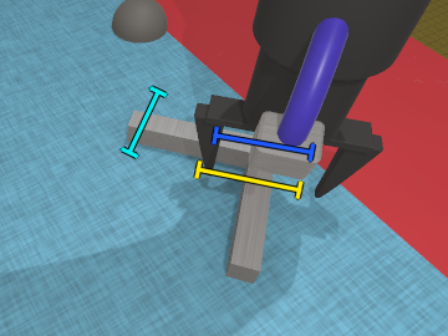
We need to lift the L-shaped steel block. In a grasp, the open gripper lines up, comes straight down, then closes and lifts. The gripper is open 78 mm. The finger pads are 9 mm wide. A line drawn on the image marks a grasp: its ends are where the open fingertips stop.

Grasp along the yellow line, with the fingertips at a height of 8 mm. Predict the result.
It's held firmly, and lifts cleanly.
